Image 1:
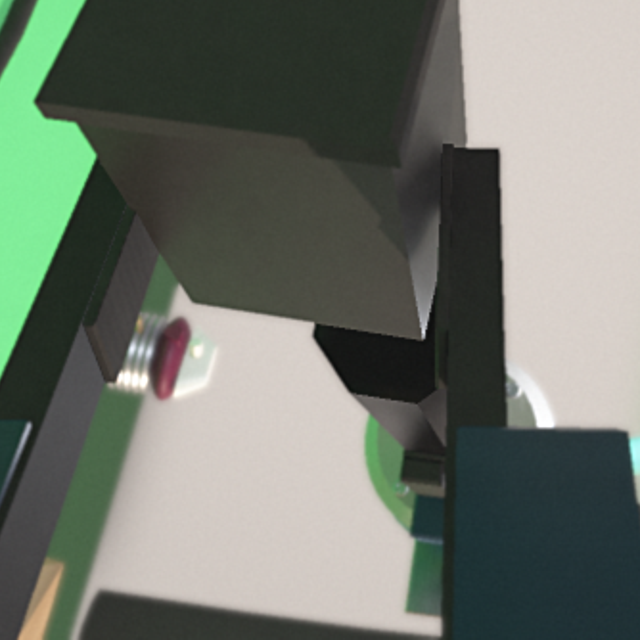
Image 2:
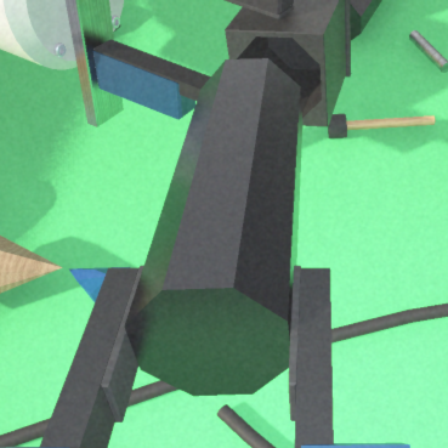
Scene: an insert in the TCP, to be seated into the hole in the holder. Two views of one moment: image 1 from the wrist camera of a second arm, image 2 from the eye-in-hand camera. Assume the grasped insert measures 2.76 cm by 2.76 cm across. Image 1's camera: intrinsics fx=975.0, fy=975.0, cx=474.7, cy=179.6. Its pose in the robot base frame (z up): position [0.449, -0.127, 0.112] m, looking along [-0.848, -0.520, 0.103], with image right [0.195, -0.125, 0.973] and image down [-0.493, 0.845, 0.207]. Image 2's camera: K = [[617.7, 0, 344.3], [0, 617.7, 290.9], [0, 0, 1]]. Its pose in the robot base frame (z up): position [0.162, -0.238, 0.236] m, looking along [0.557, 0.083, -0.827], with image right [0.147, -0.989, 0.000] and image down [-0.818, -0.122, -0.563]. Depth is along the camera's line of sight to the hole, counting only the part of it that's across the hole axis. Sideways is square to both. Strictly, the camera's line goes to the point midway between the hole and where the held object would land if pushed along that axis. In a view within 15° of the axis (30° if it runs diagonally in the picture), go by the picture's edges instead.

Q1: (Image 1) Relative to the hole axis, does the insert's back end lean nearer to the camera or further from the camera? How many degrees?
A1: Further, 9.0 deg
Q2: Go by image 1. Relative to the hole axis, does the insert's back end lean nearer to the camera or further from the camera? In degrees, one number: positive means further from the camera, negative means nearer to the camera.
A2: +9.0
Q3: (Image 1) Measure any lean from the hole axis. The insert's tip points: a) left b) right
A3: a
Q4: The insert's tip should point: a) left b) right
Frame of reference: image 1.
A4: b
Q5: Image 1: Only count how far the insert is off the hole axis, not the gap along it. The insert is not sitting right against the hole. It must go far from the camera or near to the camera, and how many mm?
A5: Far from the camera, by 2.5 mm.
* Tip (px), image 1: (398, 315)
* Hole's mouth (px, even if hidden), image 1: (336, 220)
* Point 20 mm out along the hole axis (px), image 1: (355, 282)
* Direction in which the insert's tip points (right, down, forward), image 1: [-0.05, -0.37, -0.93]
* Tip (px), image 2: (252, 107)
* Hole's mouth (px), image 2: (278, 81)
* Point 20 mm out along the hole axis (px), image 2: (263, 109)
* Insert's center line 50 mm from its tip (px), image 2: (235, 210)
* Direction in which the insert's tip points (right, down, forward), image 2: [-0.03, -0.68, 0.73]
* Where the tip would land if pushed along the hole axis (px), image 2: (277, 62)
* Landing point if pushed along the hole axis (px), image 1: (378, 225)
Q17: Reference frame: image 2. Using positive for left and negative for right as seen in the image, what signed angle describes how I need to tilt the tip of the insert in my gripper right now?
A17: -8.6°
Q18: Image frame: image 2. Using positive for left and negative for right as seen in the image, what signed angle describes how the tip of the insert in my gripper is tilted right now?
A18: 8.6°
